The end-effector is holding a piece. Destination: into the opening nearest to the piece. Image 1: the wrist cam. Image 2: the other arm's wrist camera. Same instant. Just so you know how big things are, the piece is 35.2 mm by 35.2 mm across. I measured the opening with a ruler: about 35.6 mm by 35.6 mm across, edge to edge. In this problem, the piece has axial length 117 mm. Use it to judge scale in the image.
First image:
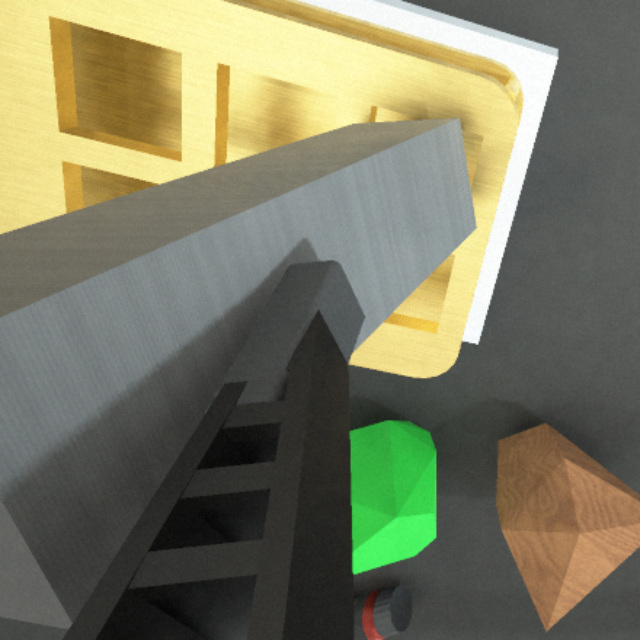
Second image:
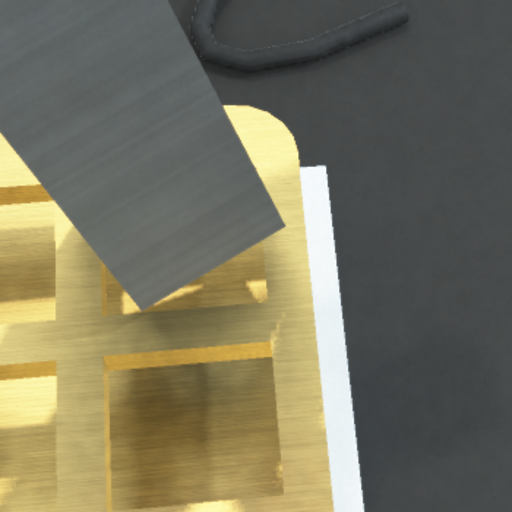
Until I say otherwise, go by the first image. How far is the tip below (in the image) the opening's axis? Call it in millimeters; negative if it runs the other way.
-1.5

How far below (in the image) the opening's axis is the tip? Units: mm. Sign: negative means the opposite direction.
-1.5

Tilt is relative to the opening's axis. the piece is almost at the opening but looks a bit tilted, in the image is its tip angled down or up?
its tip is angled down.

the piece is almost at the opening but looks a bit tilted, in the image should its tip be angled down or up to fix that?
its tip should be angled up.

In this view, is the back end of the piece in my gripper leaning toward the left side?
Yes

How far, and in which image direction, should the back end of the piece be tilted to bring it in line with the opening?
13° to the right

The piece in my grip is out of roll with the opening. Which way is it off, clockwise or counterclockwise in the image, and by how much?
Counterclockwise, by 22°.

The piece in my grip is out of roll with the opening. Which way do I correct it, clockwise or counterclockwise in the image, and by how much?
Clockwise, by 22°.

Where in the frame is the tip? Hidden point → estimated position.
(416, 176)

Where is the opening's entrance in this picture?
(418, 171)

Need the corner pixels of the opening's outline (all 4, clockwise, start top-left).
(371, 105), (483, 136), (461, 231), (356, 205)

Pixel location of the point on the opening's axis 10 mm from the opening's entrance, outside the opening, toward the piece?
(410, 182)

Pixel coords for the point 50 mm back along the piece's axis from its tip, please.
(309, 238)

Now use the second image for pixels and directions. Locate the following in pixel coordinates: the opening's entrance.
(181, 239)

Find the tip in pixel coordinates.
(180, 211)

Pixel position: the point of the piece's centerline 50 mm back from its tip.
(85, 63)

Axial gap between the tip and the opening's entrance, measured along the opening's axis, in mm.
8.3 mm

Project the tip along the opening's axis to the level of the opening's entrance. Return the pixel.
(185, 232)

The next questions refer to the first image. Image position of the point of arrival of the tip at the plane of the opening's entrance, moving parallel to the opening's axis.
(422, 167)
